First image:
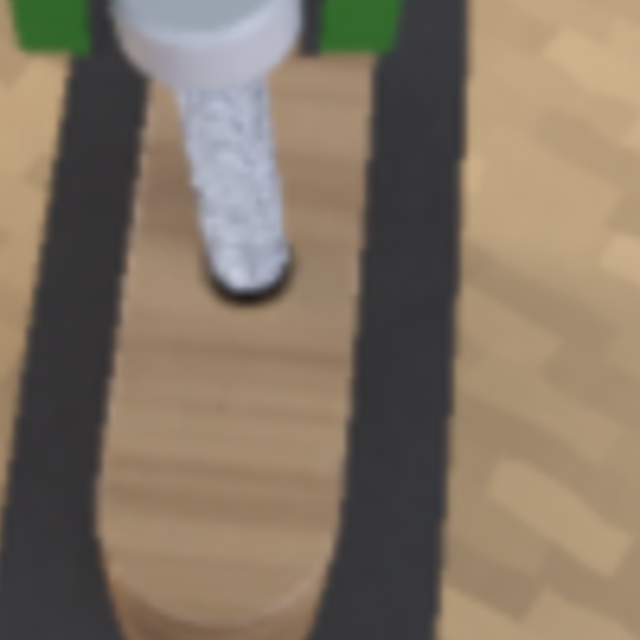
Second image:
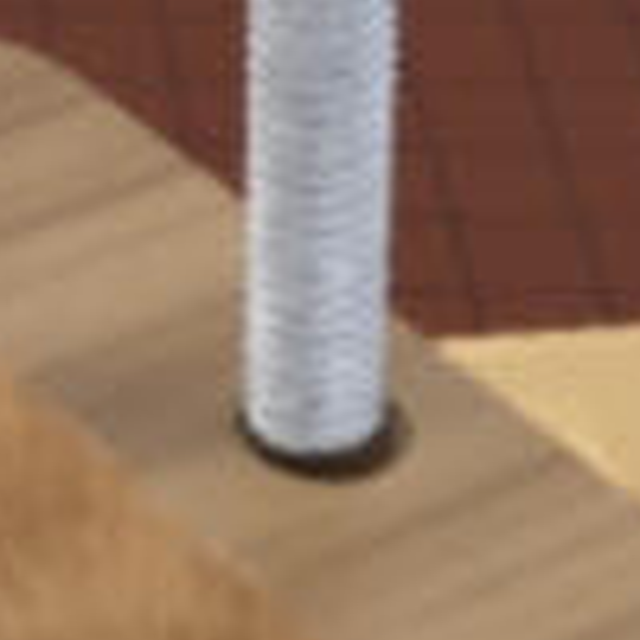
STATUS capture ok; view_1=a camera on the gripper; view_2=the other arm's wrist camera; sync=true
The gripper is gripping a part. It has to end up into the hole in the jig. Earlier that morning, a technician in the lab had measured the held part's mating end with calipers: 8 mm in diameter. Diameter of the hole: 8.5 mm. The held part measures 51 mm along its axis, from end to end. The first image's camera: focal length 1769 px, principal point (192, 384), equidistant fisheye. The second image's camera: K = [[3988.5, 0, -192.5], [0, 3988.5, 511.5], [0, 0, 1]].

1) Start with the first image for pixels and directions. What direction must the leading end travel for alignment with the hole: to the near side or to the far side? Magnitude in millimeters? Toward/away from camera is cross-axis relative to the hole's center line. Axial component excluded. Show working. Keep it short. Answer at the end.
The first image: leading end at (247, 255), hole at (247, 265)
The second image: leading end at (313, 413), hole at (323, 428)
Let g be the gap along the axis, d the offset away from the first image's camera, and s the offset to the right in the first image
s ≈ 0.0 mm
In the first image it looks 1.1 mm out along the axis: 0.41 g + 0.91 d = 1.1
In the second image it looks 0.8 mm out along the axis: 0.8 g + 0.4 d + 0.44 s = 0.8
Solving: g = 0.5 mm, d = 1.0 mm
Answer: Near side, 1.0 mm
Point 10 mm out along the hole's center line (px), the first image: (249, 224)
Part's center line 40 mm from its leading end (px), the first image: (213, 41)
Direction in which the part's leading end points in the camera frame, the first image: [0.10, 0.38, 0.92]
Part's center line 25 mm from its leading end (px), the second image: (320, 53)
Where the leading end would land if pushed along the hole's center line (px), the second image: (312, 420)
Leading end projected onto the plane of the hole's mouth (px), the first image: (247, 257)
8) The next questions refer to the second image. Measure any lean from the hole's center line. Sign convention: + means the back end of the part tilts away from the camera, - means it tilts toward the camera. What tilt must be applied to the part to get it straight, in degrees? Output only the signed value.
+3
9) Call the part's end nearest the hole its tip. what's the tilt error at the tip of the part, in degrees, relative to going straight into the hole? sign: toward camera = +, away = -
-3°
